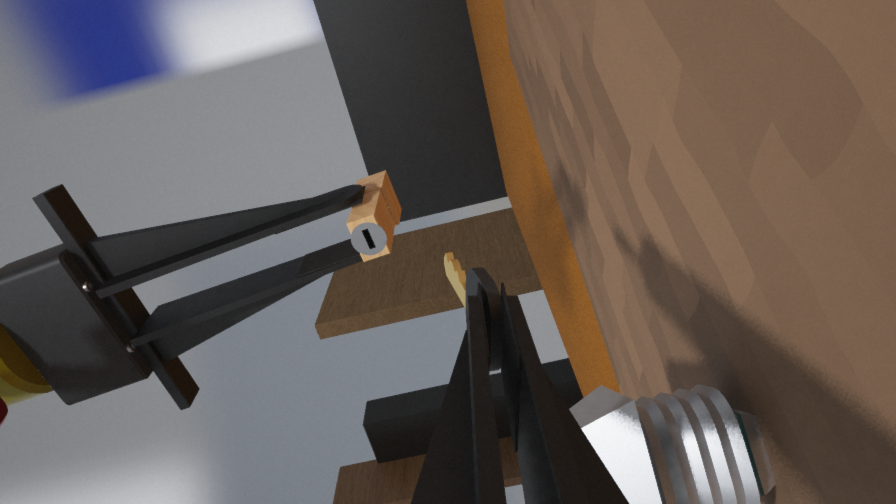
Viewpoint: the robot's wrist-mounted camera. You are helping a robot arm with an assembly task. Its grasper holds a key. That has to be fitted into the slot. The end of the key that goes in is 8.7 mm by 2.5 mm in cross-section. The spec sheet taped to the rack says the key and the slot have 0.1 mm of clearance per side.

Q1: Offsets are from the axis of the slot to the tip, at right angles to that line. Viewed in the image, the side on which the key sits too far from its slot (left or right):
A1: Right

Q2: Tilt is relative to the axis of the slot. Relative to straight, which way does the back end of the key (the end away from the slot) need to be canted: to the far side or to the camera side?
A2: Far side

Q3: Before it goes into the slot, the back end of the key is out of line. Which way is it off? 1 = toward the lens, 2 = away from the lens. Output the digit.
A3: 1

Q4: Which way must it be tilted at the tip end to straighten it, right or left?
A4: right

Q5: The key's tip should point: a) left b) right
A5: b

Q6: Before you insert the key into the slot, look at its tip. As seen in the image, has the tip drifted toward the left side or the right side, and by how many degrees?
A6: The left side, 11 degrees

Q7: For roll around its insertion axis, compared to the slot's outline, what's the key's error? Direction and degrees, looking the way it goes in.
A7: Clockwise 19°

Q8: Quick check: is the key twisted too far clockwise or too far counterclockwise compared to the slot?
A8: clockwise

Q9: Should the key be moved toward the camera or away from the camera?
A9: away from the camera
